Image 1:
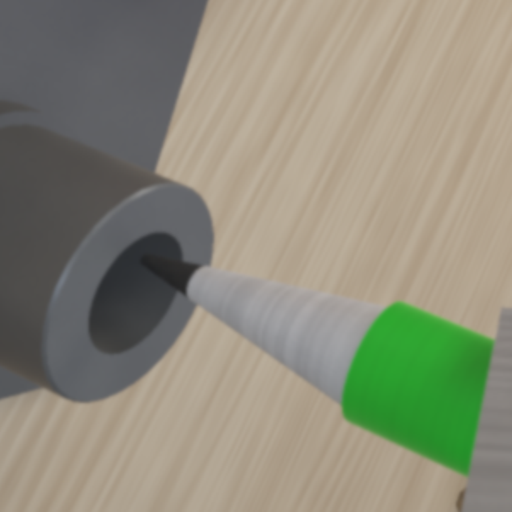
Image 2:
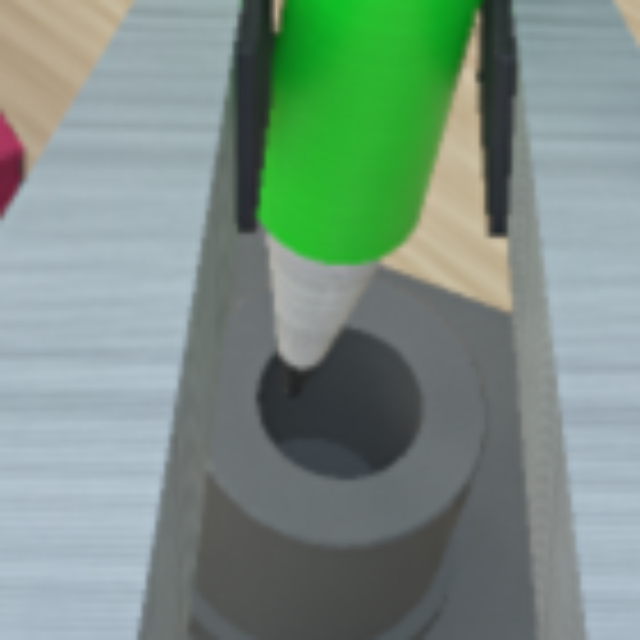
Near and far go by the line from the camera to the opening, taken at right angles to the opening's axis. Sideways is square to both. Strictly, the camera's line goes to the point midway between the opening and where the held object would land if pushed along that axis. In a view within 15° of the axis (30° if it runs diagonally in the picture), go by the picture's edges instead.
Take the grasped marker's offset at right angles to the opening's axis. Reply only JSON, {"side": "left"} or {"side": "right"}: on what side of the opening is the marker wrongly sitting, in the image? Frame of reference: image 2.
{"side": "left"}
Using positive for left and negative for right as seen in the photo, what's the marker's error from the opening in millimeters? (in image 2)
+5.1 mm
